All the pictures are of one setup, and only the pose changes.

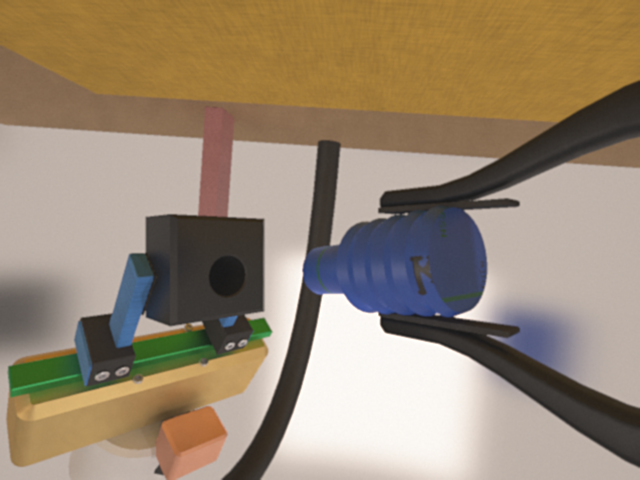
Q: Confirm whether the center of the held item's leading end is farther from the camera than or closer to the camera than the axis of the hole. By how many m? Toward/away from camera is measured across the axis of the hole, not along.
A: 0.0011 m farther

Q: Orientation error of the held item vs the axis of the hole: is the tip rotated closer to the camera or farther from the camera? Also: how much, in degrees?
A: 6 deg farther

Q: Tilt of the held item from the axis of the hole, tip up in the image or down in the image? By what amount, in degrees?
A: 5 deg down
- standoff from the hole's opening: 0.0539 m

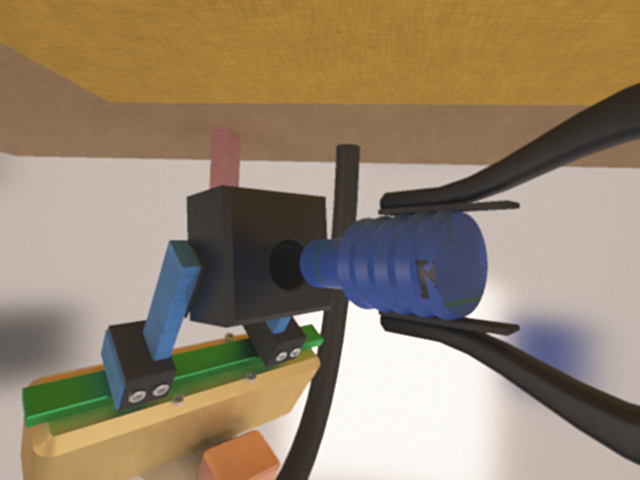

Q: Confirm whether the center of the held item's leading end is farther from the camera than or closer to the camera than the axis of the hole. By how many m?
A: 0.0031 m farther

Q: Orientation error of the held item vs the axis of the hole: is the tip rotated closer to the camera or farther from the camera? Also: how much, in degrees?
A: 2 deg farther

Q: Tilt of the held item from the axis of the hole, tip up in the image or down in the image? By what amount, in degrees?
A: 1 deg up
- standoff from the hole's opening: 0.0101 m

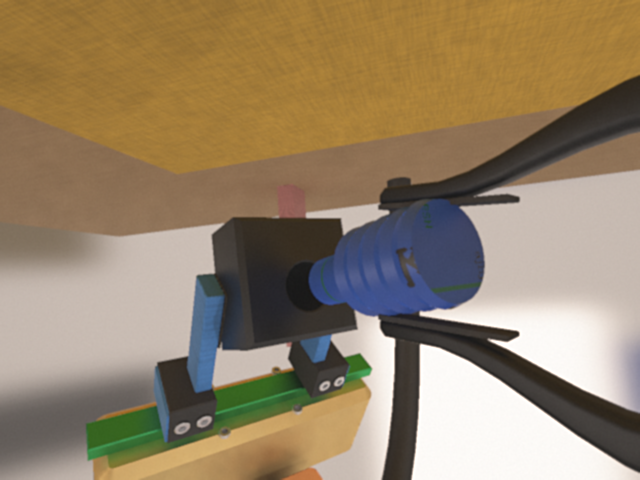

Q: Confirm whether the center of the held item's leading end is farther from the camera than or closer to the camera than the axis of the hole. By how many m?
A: 0.0023 m farther

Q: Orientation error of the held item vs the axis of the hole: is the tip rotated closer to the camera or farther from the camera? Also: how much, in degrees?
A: 0 deg

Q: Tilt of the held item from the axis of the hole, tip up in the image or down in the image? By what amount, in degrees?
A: 0 deg
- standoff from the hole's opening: 0.0089 m

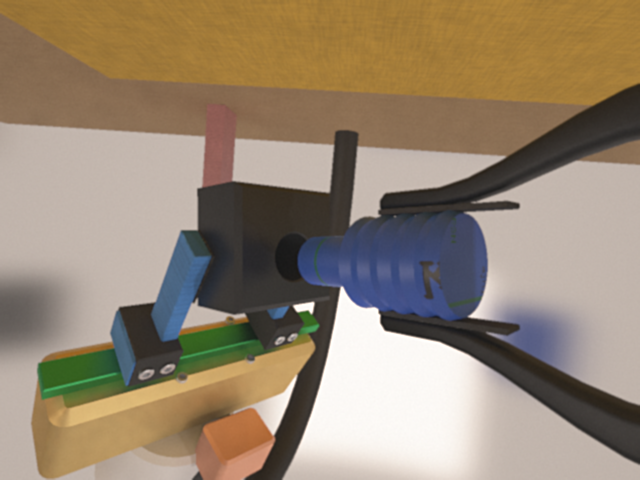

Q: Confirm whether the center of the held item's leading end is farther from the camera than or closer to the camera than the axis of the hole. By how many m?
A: 0.0046 m closer

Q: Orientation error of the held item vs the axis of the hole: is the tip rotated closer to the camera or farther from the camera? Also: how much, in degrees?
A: 1 deg farther

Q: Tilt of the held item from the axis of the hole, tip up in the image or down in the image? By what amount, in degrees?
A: 1 deg down
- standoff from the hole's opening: 0.0155 m

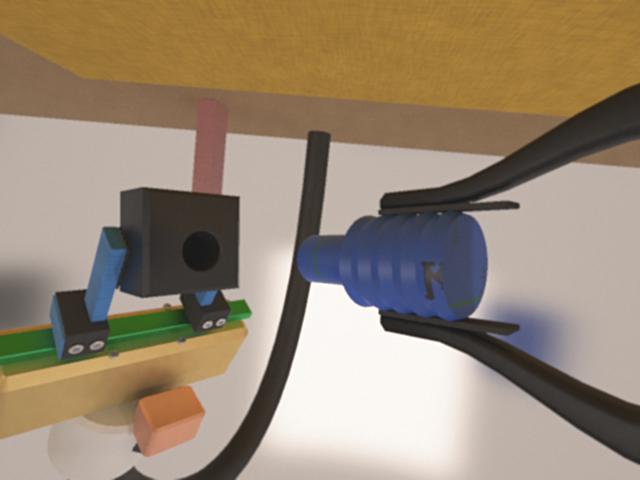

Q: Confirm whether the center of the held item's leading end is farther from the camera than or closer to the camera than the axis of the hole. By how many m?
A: 0.0051 m farther

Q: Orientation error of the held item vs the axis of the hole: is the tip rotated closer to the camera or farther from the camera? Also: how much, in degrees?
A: 1 deg farther

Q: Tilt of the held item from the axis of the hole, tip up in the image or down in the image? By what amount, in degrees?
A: 1 deg down
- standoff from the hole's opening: 0.0633 m

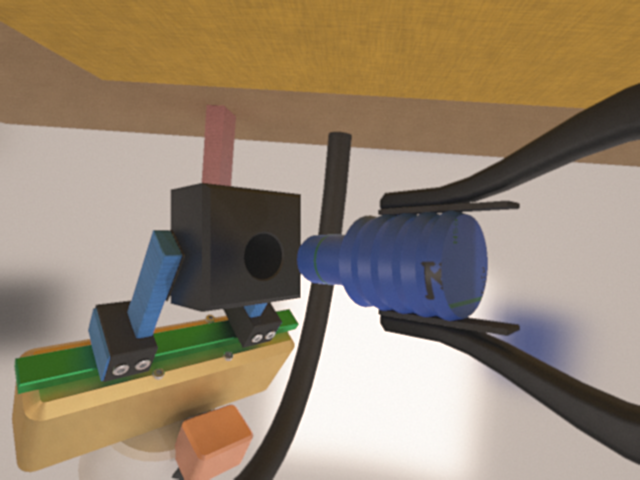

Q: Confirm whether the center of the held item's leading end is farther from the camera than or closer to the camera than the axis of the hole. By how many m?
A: 0.0000 m

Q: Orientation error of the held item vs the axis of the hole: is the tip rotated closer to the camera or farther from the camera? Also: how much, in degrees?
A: 0 deg

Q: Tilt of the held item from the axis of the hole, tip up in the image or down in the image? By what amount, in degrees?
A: 0 deg
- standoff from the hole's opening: 0.0270 m

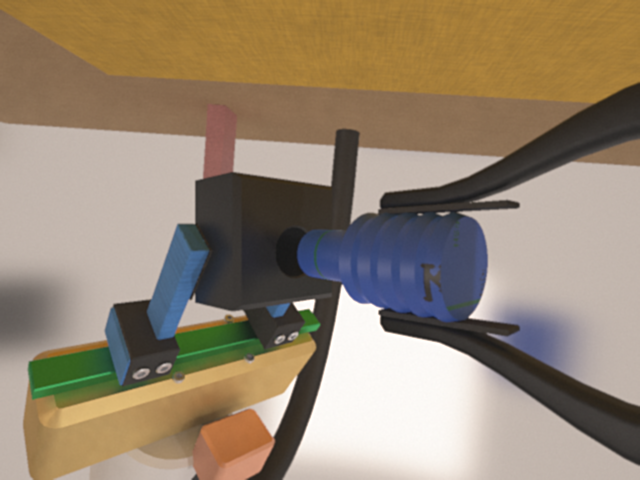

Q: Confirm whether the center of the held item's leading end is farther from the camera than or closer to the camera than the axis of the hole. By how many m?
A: 0.0018 m closer

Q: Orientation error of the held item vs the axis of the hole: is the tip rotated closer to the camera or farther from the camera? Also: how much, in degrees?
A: 0 deg

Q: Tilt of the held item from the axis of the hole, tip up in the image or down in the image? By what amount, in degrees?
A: 3 deg up
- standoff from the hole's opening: 0.0113 m

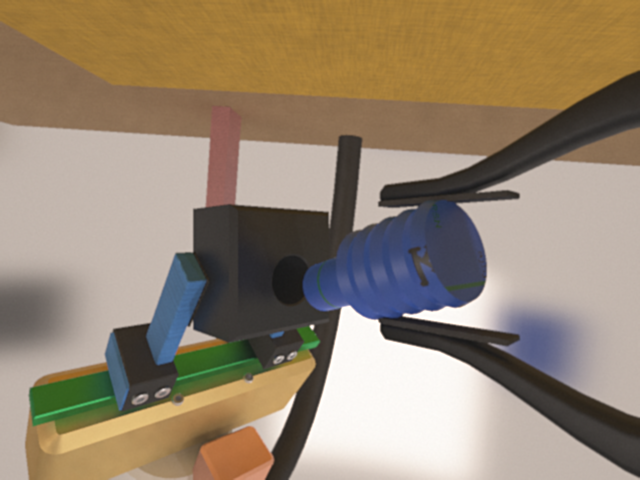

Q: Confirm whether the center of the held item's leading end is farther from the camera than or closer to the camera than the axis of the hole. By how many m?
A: 0.0010 m farther

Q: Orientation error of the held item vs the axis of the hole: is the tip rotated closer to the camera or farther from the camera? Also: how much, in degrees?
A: 7 deg farther

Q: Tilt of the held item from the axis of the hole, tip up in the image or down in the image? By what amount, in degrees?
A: 14 deg down
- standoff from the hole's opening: 0.0137 m
